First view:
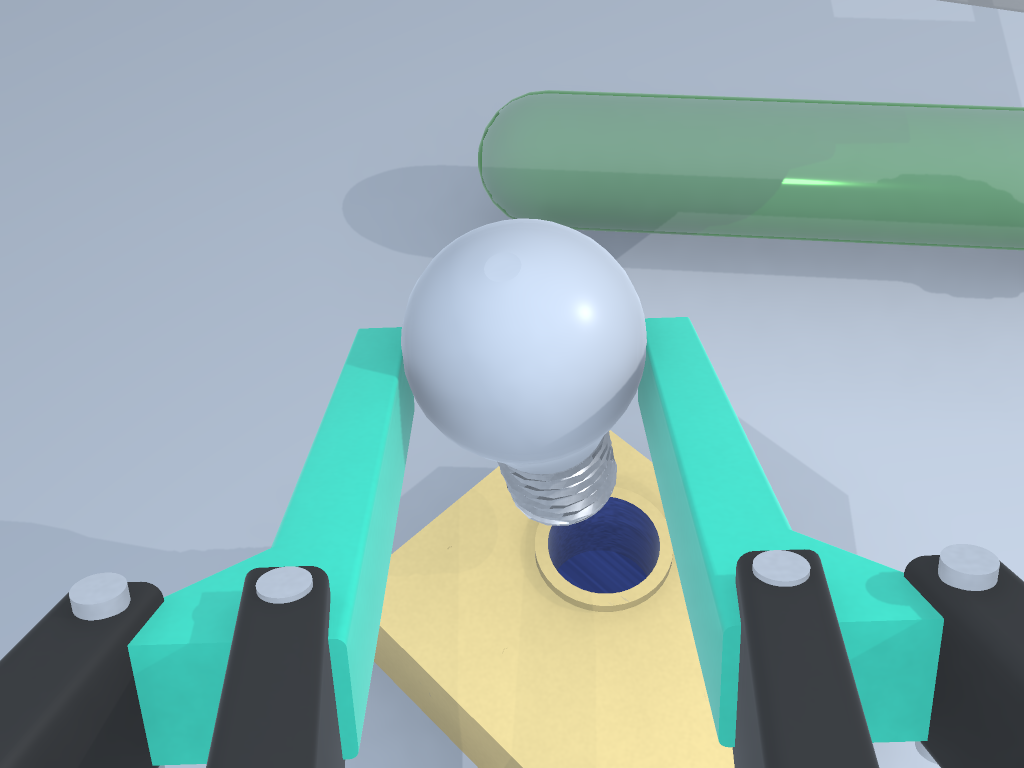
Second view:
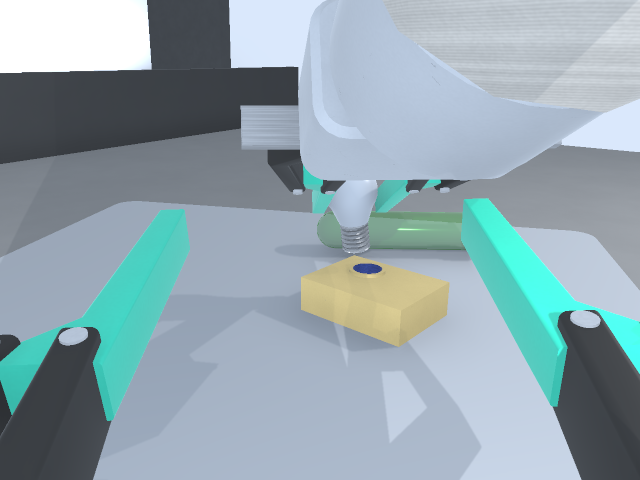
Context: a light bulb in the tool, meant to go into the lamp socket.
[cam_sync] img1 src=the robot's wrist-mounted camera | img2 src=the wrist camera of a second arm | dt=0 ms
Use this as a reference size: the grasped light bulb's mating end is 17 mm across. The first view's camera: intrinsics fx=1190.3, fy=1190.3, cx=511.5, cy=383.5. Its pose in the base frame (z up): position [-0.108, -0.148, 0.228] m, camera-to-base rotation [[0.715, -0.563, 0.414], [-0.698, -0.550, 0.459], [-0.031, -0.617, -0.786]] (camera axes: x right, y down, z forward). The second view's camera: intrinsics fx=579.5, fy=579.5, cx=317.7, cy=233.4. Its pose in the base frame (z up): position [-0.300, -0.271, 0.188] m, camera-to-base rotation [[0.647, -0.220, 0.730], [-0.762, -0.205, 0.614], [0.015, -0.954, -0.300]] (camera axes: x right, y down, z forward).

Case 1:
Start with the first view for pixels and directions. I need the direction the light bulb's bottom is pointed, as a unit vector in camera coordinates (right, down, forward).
[0.17, 0.54, 0.83]
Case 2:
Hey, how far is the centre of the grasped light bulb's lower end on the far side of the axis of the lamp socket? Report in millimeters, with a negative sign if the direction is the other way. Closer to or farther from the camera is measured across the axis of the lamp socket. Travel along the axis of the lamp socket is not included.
4
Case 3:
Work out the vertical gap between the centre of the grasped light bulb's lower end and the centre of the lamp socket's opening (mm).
11 mm
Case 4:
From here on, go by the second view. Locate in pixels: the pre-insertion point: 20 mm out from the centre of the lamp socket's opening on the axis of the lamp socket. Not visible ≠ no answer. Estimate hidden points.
(368, 236)
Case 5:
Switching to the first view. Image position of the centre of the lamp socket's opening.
(603, 543)
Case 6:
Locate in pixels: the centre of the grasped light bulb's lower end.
(562, 478)
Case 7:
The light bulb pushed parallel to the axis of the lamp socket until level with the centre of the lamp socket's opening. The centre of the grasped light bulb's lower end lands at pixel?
(562, 517)
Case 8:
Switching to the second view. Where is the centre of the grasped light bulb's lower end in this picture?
(356, 247)
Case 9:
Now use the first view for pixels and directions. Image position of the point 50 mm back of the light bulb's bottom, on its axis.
(504, 274)
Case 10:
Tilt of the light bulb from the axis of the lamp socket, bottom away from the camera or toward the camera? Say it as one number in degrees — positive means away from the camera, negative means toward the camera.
6
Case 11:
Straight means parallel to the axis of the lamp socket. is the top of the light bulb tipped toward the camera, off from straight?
yes
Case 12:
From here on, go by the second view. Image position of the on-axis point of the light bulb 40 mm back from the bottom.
(350, 184)
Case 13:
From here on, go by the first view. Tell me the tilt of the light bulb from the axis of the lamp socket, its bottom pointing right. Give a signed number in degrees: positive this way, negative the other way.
8
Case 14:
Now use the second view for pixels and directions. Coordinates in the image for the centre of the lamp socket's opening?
(367, 268)
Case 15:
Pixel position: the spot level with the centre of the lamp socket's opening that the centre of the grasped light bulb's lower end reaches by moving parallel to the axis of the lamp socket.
(355, 265)
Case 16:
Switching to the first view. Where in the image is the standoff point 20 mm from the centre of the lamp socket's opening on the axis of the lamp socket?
(608, 471)
